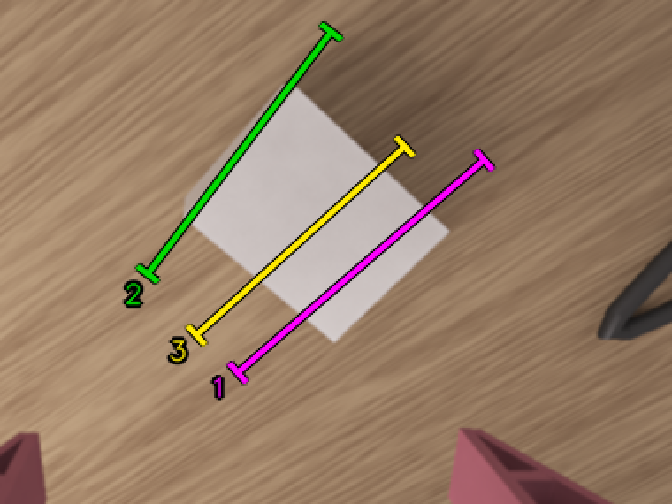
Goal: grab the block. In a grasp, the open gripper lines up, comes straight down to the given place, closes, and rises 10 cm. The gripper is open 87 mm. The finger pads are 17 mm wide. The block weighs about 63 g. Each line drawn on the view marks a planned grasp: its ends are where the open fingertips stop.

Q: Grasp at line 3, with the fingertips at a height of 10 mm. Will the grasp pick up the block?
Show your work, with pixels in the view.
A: Open fingertips: [196, 335] and [404, 146]
Way in: clear.
The fingers overlap it by 16 mm from their tips.
Width at the pads: 45 mm
Once gripped, the pads press on it head-on.
Weight: about 63 g
Center of mass: [308, 213], 6 mm horizontally from the middle of where it's gripped
The pads can hold that.
Answer: Yes.
